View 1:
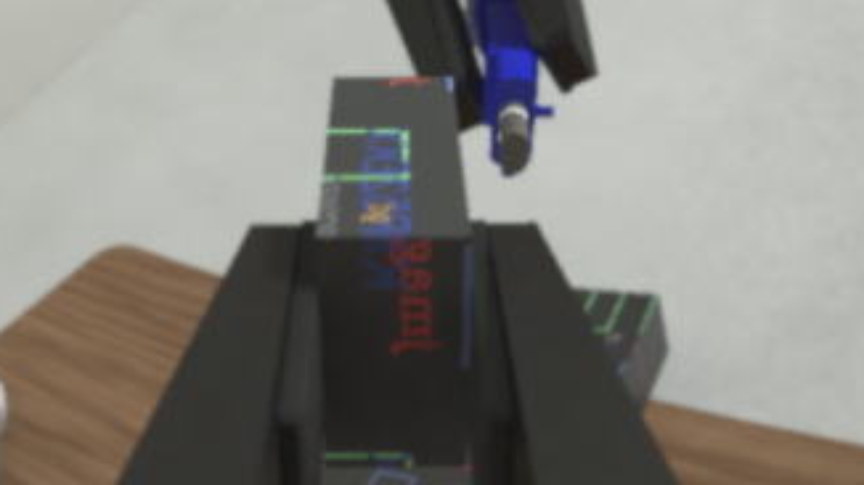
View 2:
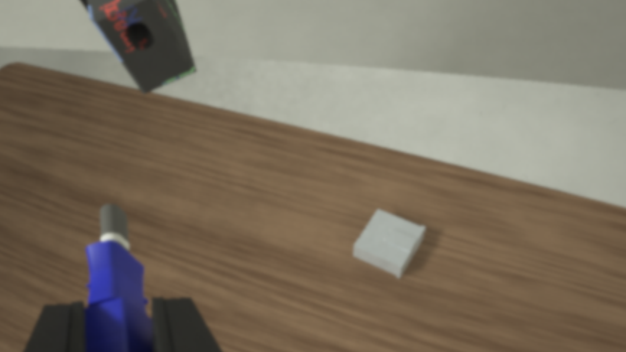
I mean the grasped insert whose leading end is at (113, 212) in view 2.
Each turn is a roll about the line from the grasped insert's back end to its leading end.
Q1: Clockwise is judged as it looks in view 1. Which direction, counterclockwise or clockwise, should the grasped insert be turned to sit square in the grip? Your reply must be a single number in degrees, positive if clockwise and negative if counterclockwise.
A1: -27

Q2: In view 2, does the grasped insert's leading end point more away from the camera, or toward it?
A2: Away

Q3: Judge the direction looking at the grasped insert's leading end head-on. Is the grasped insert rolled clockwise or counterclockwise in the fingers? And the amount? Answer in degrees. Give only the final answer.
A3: Clockwise, 27°

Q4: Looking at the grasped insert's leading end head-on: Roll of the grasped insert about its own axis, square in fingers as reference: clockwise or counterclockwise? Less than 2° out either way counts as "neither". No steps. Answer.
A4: Clockwise

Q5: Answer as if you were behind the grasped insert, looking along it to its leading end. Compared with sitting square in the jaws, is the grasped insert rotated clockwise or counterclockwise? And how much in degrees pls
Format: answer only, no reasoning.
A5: Counterclockwise, 27°
